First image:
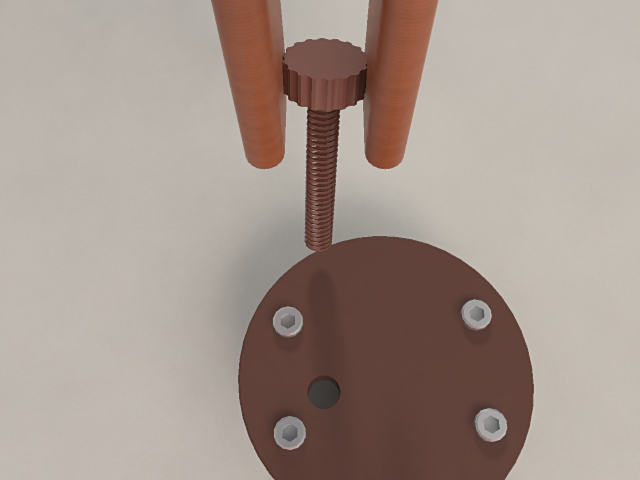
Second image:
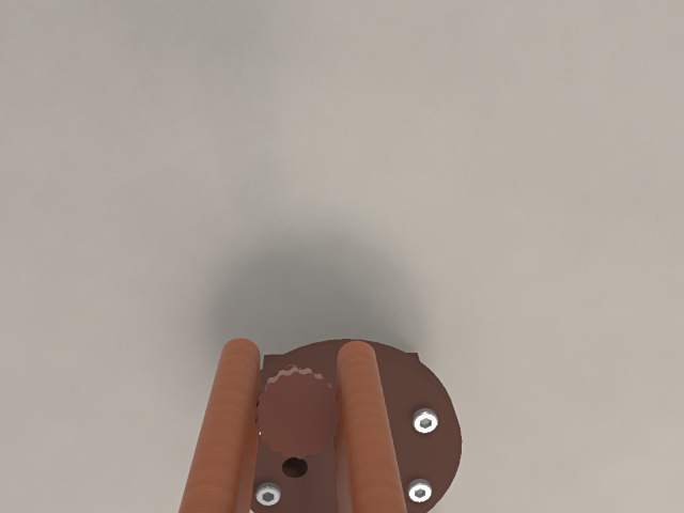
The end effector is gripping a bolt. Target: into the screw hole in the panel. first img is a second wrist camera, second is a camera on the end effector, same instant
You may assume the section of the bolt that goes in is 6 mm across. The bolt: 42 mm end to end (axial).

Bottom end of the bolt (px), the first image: (318, 242)
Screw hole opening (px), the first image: (323, 392)
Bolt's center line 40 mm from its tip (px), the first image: (325, 70)
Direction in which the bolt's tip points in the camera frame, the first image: [-0.04, 0.72, 0.70]
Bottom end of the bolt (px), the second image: (292, 376)
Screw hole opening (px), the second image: (294, 467)
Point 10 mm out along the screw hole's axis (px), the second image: (294, 496)
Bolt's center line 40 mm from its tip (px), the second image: (297, 412)
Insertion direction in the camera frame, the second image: [-0.05, -0.39, 0.92]
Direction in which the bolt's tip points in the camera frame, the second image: [-0.11, 0.03, 0.99]
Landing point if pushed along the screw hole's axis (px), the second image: (292, 365)
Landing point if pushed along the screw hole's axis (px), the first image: (318, 250)

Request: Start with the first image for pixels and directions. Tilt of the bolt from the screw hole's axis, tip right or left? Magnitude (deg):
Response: Left, 2°

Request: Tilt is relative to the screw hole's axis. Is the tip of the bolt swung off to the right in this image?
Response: No.

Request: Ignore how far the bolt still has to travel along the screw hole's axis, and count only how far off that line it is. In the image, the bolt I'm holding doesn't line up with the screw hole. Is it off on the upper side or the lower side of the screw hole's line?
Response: upper

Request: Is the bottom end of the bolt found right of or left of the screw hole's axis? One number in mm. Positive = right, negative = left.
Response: -1

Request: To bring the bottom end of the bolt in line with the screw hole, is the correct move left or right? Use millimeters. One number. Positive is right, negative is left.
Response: +1

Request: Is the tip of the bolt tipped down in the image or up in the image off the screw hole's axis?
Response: Down

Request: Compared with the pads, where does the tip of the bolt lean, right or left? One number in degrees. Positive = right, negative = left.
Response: -2

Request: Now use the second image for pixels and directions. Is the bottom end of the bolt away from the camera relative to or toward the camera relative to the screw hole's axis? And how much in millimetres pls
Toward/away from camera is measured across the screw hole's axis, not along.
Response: Toward, 31 mm

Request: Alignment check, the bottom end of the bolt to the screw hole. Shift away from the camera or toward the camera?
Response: Away
